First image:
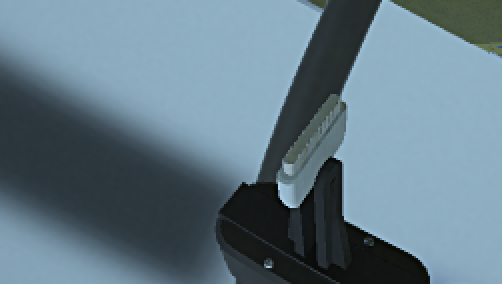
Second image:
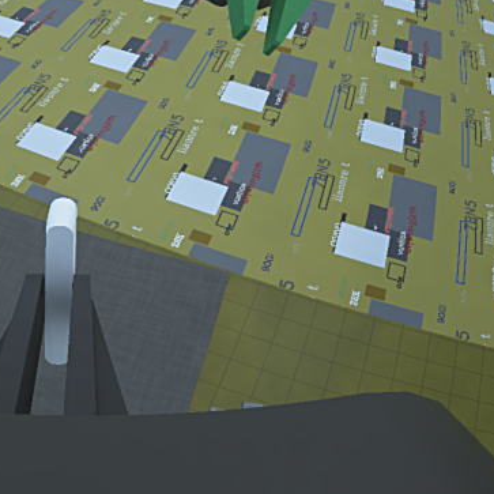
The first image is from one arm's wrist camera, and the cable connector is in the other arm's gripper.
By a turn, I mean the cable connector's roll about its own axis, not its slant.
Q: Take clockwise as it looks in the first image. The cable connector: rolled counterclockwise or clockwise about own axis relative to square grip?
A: counterclockwise
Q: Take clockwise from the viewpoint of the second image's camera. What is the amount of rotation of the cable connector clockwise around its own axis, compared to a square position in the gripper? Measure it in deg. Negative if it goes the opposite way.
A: 2
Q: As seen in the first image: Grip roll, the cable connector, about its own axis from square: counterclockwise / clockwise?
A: counterclockwise
